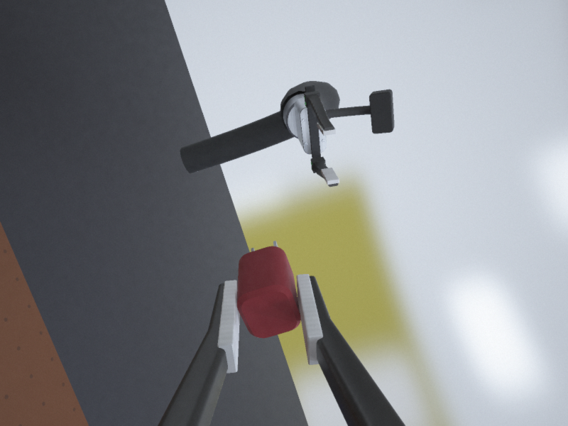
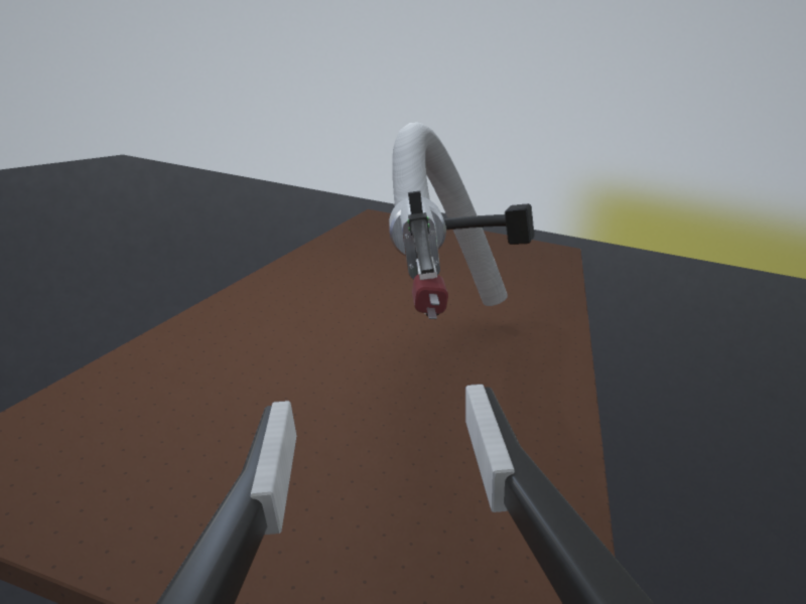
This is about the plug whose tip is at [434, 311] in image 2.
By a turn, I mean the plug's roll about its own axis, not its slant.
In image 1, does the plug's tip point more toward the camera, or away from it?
Away
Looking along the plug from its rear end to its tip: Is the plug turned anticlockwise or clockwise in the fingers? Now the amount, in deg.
Anticlockwise, 15 deg
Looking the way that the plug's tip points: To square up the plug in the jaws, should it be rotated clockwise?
Yes
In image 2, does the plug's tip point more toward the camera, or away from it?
Toward
